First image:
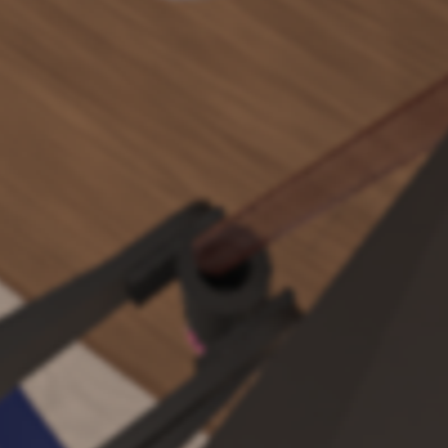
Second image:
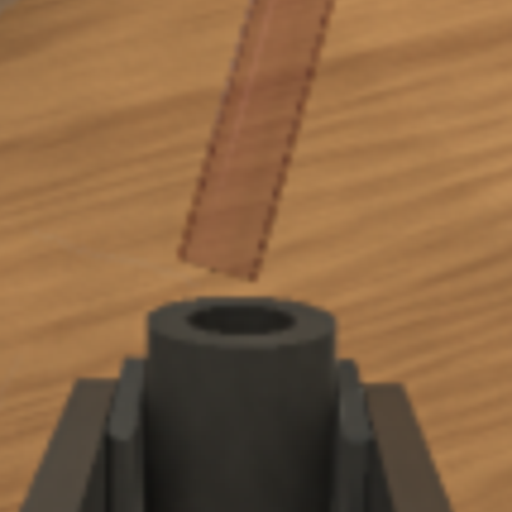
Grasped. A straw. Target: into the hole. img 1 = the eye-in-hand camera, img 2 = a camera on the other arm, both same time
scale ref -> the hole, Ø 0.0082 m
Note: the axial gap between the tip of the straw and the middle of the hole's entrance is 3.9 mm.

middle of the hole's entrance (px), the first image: (224, 266)
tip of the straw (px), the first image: (211, 253)
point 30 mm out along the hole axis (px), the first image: (221, 207)
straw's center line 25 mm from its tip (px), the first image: (276, 213)
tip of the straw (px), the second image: (216, 271)
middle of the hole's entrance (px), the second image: (241, 320)
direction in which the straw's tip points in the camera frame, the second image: [-0.27, 0.96, -0.06]
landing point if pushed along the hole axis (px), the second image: (215, 322)
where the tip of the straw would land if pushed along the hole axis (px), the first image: (212, 259)

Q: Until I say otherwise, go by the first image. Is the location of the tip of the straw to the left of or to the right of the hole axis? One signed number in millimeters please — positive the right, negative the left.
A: -1.9

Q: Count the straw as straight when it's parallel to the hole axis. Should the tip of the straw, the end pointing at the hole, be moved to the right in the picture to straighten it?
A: Yes

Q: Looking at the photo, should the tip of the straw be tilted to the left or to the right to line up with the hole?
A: To the right.

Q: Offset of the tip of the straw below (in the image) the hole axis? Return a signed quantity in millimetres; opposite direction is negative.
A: -0.7

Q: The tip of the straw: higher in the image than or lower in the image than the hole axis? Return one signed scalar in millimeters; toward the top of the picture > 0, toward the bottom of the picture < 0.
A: 0.7

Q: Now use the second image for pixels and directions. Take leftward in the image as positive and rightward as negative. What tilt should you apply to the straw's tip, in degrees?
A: -14.6°

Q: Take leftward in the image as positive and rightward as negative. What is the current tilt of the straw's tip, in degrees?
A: 14.6°
